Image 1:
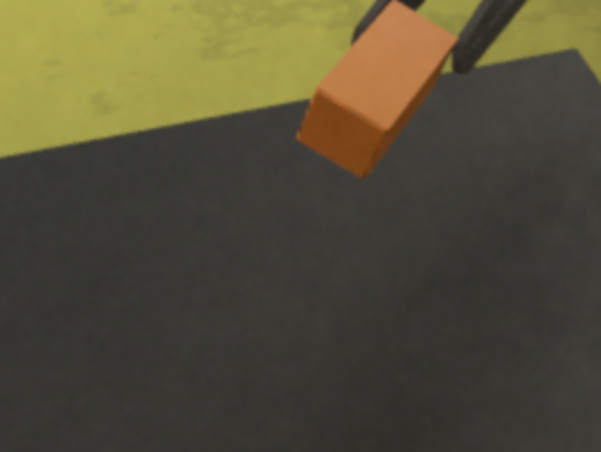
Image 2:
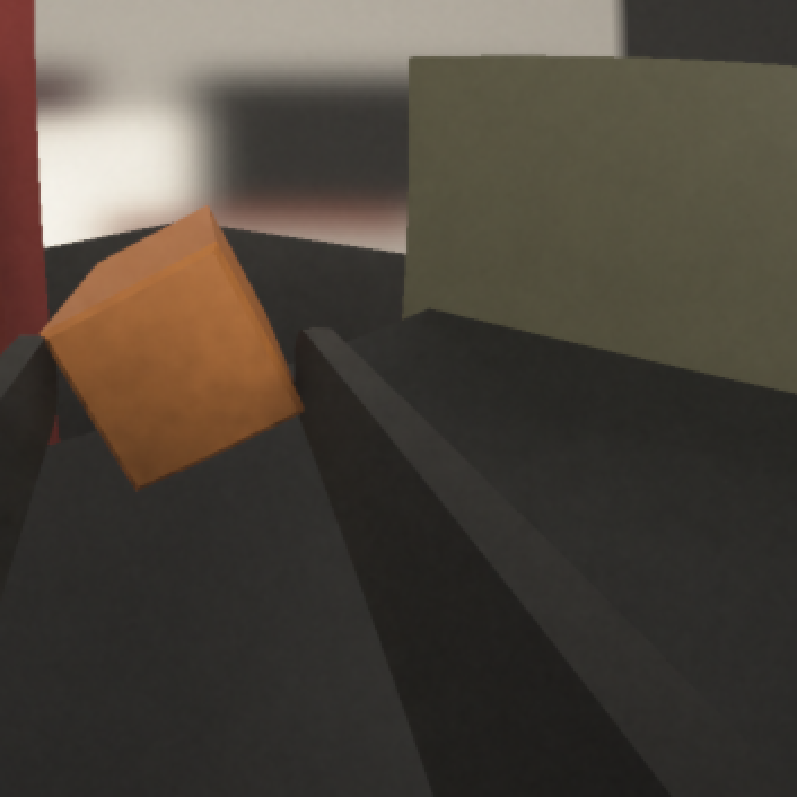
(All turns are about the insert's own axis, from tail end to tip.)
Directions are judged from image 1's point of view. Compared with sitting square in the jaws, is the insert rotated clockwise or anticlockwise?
Clockwise
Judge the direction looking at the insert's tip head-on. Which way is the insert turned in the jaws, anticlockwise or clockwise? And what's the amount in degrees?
Clockwise, 27°
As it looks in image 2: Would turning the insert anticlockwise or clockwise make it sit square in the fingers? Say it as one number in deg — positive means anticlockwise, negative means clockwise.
-27
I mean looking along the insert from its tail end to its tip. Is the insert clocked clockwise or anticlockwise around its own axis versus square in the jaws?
Anticlockwise
